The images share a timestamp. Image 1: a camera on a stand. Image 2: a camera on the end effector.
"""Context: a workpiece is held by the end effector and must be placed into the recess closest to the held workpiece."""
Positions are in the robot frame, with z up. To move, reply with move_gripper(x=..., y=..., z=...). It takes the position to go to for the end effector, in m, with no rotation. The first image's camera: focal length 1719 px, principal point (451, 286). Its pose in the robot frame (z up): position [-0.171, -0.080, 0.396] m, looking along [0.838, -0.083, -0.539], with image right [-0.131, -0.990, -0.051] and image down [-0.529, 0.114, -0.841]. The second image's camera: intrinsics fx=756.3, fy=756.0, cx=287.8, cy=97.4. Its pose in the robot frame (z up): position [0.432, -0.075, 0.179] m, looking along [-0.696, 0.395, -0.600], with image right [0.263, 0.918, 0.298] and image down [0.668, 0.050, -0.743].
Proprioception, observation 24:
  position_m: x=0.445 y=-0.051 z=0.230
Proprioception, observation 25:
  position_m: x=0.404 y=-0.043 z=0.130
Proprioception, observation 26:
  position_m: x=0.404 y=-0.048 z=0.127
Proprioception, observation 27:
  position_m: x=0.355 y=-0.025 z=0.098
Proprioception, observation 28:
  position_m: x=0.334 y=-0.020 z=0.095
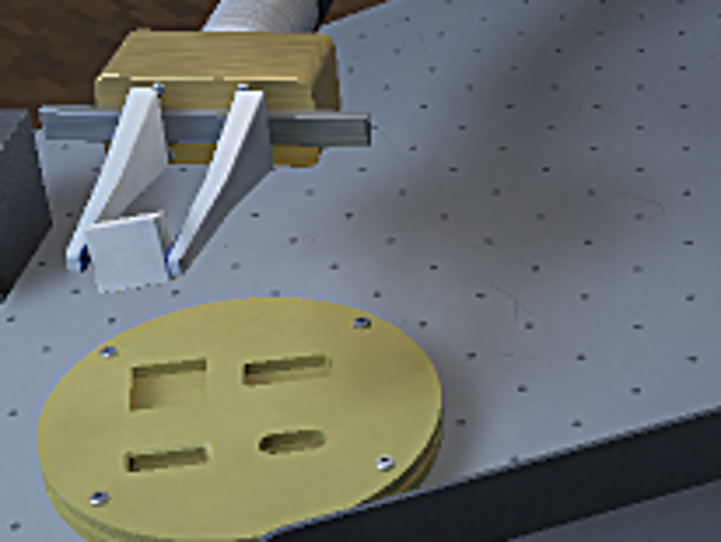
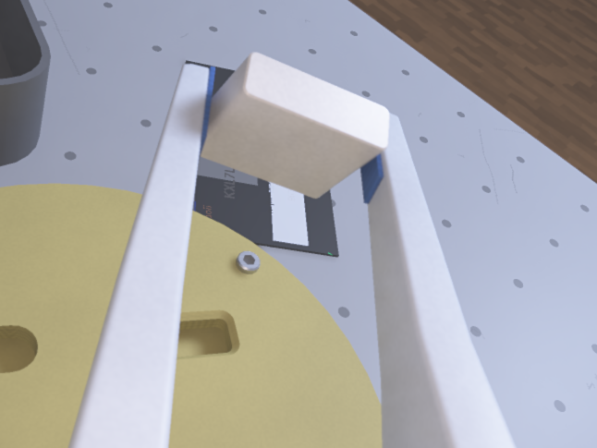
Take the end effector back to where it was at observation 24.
move_gripper(x=0.445, y=-0.051, z=0.230)
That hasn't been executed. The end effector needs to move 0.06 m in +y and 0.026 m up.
move_gripper(x=0.334, y=0.040, z=0.121)
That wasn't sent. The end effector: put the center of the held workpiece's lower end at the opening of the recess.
move_gripper(x=0.328, y=-0.020, z=0.025)
